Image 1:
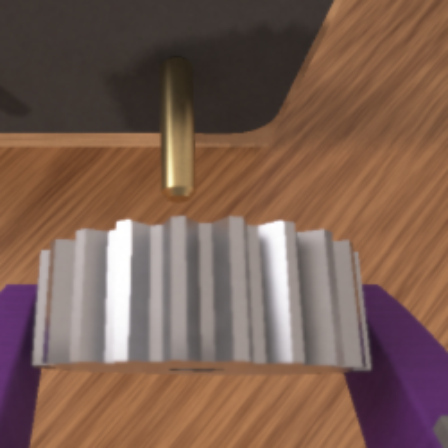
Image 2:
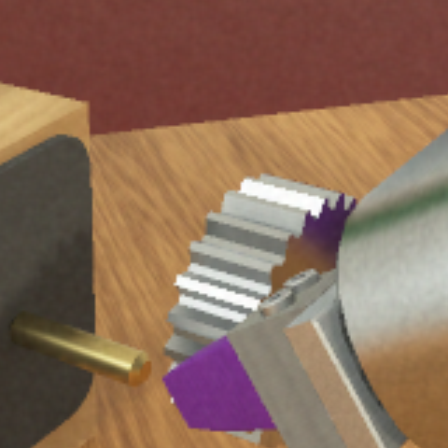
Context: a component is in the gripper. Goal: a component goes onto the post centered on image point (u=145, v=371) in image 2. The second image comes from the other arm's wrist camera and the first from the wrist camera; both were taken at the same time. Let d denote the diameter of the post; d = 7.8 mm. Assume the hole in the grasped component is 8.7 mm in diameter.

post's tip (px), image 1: (178, 199)
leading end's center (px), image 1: (193, 265)
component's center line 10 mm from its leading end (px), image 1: (194, 328)
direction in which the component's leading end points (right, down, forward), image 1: [0.01, -0.96, 0.29]
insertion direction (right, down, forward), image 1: [0.00, -0.96, 0.29]
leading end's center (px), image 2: (235, 299)
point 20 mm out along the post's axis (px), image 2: (228, 401)
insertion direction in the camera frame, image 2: [-0.79, -0.27, 0.55]
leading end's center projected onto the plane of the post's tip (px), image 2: (146, 272)
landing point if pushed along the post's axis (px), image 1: (190, 151)

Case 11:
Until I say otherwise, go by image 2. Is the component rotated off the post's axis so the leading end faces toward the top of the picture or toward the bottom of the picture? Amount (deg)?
0°

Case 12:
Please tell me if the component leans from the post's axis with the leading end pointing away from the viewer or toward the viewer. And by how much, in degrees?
1° away

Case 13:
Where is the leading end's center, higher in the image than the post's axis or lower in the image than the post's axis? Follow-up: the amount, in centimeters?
1.93 cm higher

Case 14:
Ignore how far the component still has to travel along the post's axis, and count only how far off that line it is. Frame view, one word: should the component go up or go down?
down

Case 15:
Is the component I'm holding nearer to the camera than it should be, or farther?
It's nearer than it should be.

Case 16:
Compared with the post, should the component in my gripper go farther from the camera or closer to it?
It should go farther from the camera.
